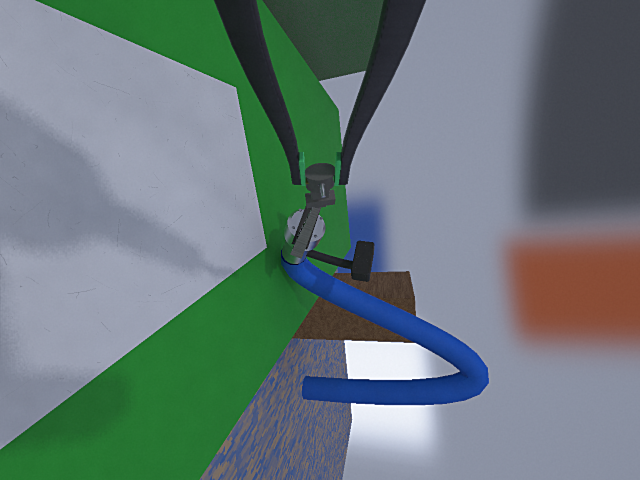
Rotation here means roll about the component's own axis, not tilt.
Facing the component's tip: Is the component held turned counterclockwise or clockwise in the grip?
clockwise
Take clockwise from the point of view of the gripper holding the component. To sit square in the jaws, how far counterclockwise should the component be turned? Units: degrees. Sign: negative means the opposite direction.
-8
